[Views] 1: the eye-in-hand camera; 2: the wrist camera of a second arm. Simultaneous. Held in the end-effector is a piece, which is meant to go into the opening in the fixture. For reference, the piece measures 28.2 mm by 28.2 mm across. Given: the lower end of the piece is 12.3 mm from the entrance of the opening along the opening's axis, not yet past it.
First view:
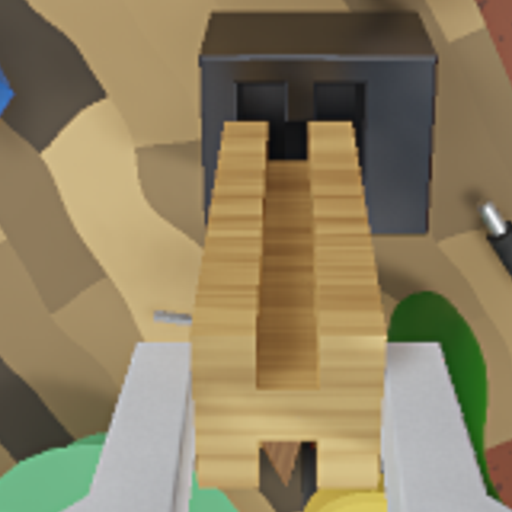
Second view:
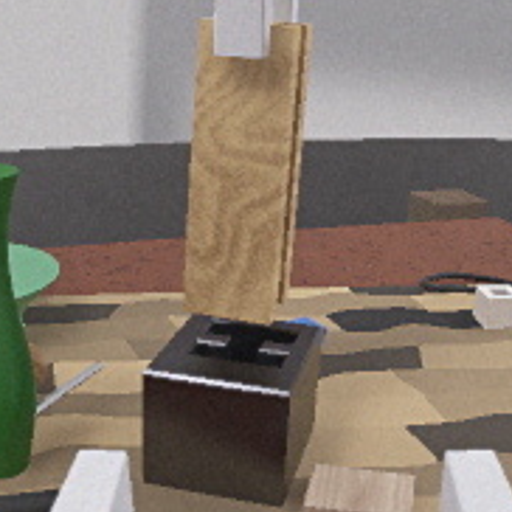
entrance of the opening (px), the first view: (300, 144)
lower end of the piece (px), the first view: (288, 180)
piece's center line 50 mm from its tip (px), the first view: (288, 286)
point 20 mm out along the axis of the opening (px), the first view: (301, 179)
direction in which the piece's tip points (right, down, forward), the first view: [0.00, -0.37, 0.93]
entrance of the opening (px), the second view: (244, 342)
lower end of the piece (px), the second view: (237, 302)
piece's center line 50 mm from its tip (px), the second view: (248, 152)
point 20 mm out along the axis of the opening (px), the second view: (247, 284)
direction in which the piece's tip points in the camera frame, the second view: [-0.08, 0.93, 0.35]
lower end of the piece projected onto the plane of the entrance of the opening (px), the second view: (235, 337)
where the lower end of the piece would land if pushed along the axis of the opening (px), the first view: (288, 159)

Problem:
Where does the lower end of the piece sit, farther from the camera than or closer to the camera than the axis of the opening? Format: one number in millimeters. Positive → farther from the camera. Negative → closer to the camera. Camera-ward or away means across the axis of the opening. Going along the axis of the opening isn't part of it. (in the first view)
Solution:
3.7

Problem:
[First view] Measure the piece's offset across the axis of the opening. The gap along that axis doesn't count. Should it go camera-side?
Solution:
Yes.

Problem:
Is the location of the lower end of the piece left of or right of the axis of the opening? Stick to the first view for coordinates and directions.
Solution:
left

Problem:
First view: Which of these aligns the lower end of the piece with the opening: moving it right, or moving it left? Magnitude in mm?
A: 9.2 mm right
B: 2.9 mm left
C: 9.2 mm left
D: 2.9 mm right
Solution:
D

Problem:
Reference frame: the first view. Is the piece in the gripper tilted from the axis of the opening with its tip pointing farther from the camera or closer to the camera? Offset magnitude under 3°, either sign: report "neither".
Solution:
neither

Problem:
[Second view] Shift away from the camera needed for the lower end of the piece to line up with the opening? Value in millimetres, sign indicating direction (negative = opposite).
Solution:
-3.7

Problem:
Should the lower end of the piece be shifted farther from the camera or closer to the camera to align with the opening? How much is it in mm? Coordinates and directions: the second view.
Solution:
closer, 3.7 mm
